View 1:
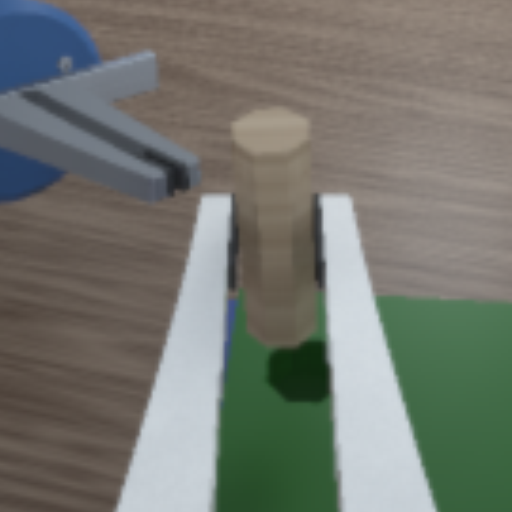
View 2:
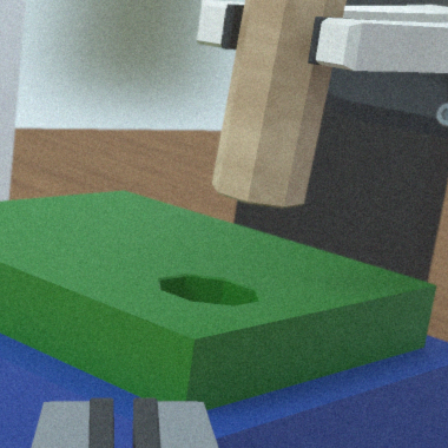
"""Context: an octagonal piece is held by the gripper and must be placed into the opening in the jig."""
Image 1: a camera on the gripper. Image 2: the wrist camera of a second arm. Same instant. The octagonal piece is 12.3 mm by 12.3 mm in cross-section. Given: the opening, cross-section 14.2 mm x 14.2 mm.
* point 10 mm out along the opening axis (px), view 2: (218, 222)
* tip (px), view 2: (257, 195)
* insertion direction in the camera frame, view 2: [-0.11, 0.95, 0.31]
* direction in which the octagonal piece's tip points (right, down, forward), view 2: [-0.15, 0.93, 0.34]
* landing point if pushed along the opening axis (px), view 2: (241, 294)
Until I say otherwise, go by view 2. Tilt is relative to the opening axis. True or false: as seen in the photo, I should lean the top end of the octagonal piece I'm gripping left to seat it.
True
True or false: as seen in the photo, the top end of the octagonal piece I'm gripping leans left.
False
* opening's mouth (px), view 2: (209, 289)
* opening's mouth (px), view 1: (304, 369)
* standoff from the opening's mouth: 0.015 m
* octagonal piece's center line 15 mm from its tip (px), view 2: (277, 88)
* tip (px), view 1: (282, 321)
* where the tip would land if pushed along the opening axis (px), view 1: (282, 378)
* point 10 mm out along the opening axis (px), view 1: (305, 330)
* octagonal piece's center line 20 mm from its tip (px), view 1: (276, 234)
